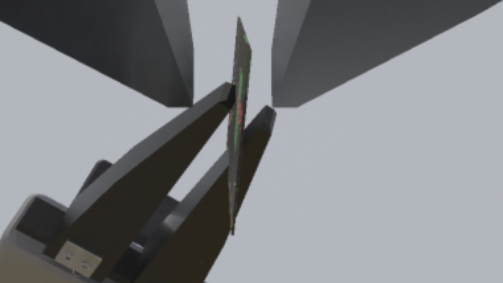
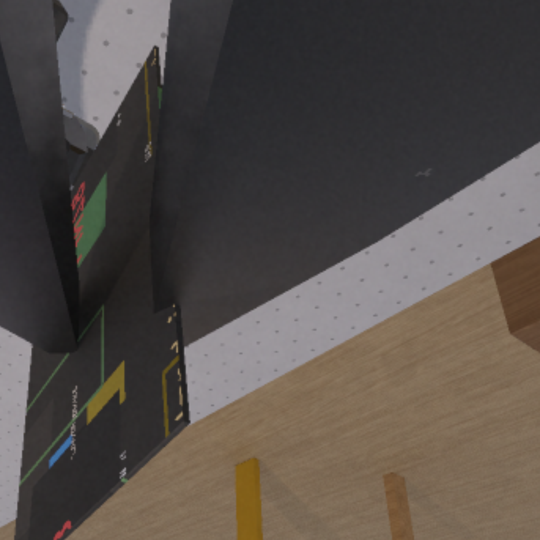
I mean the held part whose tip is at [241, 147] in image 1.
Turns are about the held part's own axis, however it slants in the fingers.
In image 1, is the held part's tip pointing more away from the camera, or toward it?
Toward

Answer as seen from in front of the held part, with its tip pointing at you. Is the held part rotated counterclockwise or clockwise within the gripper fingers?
Counterclockwise

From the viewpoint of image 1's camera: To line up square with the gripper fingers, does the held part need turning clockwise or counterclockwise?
Clockwise
